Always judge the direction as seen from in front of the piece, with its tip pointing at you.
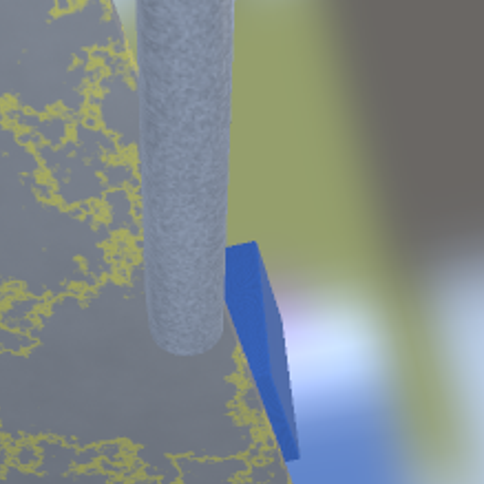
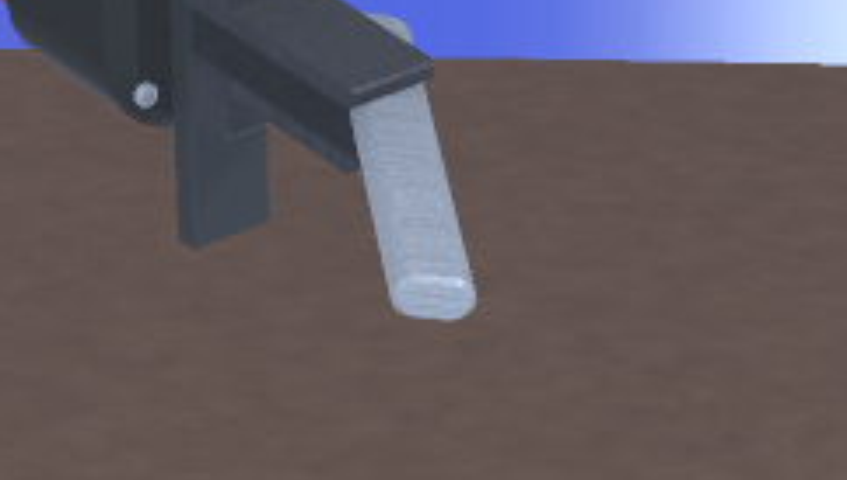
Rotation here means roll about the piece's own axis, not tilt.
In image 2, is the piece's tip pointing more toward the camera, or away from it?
toward
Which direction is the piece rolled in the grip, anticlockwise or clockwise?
clockwise
